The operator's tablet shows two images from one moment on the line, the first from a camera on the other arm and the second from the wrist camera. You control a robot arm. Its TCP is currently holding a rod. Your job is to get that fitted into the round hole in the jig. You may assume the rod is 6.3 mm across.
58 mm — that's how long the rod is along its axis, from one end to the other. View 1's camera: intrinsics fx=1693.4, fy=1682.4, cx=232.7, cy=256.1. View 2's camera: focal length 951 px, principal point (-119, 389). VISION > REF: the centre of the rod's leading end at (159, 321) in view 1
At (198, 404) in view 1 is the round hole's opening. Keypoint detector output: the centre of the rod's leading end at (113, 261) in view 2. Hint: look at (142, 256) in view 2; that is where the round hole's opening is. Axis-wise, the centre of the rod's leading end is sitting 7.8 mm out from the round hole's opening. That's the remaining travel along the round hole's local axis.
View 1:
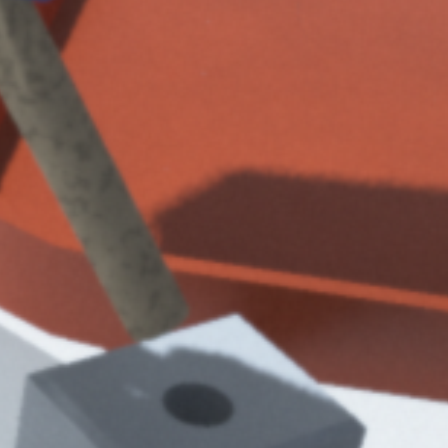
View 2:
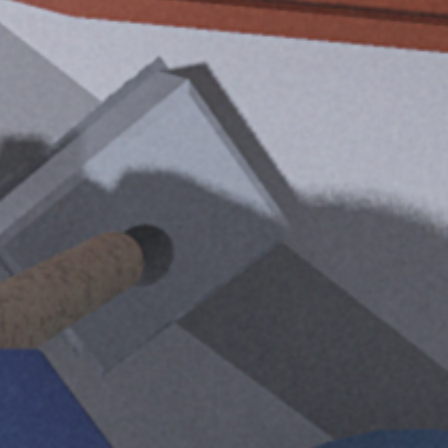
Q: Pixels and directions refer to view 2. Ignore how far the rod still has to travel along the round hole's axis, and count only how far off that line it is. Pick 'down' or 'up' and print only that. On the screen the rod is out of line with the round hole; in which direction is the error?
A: up
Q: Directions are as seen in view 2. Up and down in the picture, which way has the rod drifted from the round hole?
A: Up
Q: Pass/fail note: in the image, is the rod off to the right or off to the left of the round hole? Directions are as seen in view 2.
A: Off to the left
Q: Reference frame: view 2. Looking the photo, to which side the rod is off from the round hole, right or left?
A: Left
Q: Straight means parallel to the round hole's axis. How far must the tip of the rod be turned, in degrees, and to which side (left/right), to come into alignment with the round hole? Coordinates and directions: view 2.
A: 33 degrees, left
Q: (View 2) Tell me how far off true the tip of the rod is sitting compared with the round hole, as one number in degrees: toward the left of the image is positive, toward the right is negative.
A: -33°
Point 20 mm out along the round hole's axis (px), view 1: (234, 231)
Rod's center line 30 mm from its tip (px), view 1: (18, 52)
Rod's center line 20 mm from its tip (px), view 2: (33, 306)
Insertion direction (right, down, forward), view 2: [-0.01, -0.38, 0.92]
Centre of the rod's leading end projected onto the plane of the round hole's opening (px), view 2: (96, 243)
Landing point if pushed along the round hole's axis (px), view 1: (146, 387)
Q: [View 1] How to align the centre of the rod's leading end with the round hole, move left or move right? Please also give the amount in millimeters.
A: Right, 5.3 mm
